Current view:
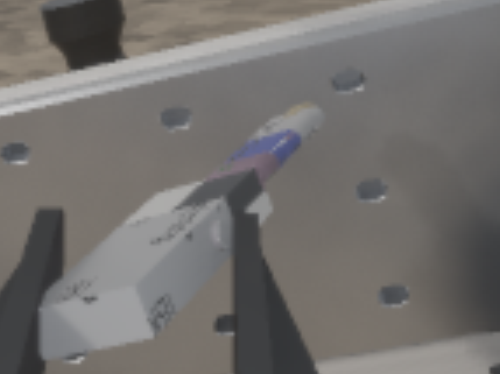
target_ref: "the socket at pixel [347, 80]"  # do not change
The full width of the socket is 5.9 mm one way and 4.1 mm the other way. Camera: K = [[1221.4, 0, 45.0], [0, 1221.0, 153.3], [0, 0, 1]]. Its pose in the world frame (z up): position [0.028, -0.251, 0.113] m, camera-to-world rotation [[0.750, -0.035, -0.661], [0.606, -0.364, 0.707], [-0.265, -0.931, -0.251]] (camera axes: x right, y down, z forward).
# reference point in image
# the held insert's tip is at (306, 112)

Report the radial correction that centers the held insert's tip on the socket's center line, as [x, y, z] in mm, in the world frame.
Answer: [7.2, 4.0, -3.7]
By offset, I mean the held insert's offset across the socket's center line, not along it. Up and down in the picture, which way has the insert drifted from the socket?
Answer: Up
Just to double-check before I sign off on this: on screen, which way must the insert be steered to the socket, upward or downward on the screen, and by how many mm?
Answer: Downward, 1.3 mm
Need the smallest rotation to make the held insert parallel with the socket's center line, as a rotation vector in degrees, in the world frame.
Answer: [3, 2, 16]
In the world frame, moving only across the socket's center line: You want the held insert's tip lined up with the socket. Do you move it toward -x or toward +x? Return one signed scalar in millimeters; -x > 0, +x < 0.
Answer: -7.2
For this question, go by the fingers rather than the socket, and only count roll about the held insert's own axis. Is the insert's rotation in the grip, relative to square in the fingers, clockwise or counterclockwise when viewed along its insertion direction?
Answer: Counterclockwise
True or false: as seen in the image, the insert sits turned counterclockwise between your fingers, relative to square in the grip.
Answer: True
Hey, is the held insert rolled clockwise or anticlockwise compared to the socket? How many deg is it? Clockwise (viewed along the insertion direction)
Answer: Unclear from this view: probably between 13° clockwise and 17° anticlockwise. A closer look or another angle would help.
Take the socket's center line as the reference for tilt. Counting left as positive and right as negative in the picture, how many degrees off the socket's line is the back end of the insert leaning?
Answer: 17°
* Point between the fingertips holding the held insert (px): (148, 228)
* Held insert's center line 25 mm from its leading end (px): (263, 153)
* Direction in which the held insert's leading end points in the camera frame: [0.45, -0.29, 0.85]
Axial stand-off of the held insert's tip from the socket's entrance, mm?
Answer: Unclear when looking along the axis: probably 12 to 37 mm. A side view would help.
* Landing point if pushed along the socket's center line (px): (301, 72)
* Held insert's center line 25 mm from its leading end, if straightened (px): (310, 156)
